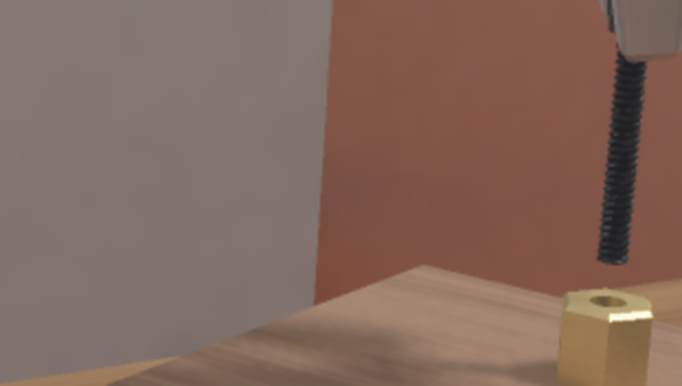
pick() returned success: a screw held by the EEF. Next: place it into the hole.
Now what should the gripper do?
It's lined up and straight, so push it straight in.
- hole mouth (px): (608, 301)
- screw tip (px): (612, 260)
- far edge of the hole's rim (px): (608, 296)
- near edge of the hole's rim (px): (607, 307)
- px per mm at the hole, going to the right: 11.0
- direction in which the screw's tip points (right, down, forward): [-0.07, 0.96, 0.27]
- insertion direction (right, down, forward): [-0.07, 0.96, 0.27]
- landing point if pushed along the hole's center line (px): (608, 301)
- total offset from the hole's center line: 0.1 mm
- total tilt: 0°
